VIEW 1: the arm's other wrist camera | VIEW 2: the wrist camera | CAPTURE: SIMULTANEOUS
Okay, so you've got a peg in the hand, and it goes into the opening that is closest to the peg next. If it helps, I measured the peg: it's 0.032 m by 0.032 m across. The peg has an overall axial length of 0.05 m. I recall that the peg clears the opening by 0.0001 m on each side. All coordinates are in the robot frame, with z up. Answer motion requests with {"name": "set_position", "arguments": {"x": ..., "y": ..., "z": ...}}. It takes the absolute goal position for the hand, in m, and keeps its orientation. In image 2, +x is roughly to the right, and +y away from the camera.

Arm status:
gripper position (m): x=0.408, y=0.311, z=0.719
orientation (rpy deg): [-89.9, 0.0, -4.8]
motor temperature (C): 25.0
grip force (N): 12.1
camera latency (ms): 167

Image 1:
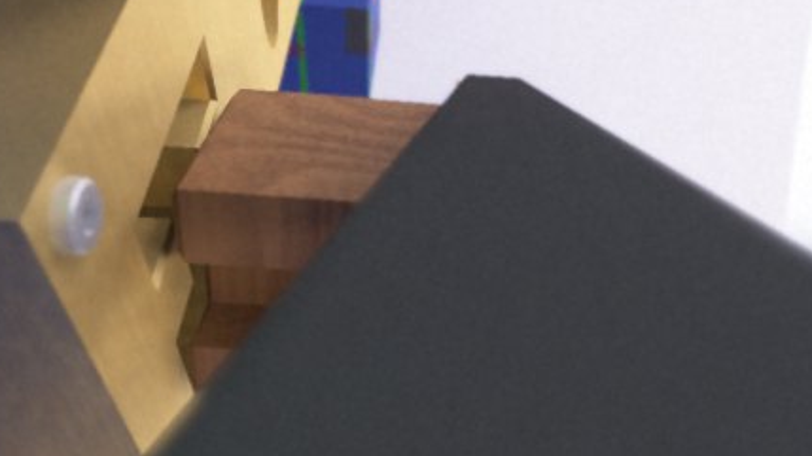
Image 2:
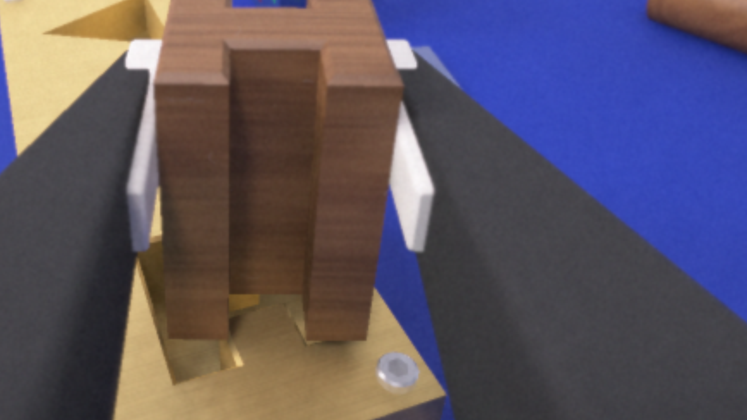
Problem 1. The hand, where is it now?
x=0.408, y=0.311, z=0.719
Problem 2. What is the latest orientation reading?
[-89.9, 0.0, -4.8]
